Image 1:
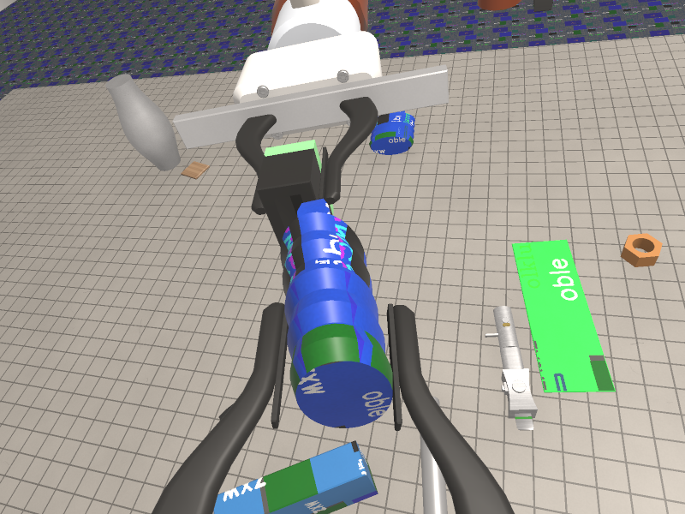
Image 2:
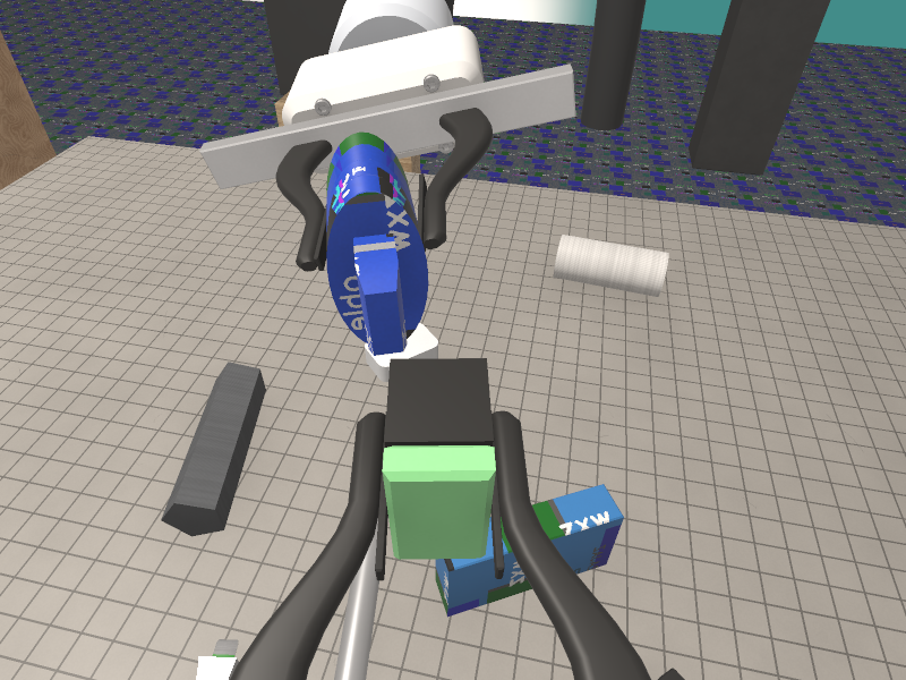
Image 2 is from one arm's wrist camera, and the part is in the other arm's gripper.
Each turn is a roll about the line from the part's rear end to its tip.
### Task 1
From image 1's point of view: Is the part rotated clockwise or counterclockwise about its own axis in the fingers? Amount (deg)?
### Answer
10° counterclockwise
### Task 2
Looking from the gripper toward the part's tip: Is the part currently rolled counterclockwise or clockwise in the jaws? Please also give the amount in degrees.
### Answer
10° counterclockwise
